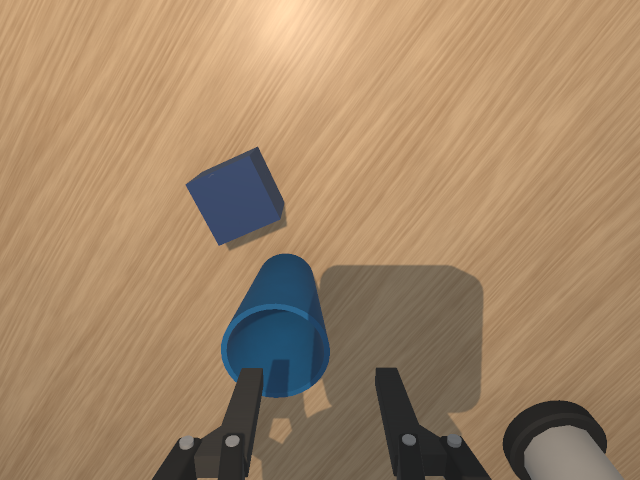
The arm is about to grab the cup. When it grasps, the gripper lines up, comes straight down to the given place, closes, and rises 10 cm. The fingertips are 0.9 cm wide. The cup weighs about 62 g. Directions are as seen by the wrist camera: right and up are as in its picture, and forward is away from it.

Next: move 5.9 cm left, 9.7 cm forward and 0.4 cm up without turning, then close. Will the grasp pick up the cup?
Yes.

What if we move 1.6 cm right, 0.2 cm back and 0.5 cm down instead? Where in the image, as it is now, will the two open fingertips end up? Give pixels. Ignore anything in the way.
(301, 390) and (414, 390)

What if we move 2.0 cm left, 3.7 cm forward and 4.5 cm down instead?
(233, 441) and (327, 441)

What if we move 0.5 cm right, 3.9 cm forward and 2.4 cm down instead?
(283, 400) and (375, 399)

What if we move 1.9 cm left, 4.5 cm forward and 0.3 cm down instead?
(239, 355) and (329, 355)

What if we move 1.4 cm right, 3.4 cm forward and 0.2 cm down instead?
(300, 360) and (394, 360)

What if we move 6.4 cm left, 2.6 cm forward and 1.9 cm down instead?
(138, 398) and (237, 398)

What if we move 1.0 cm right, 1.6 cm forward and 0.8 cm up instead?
(289, 349) and (392, 348)
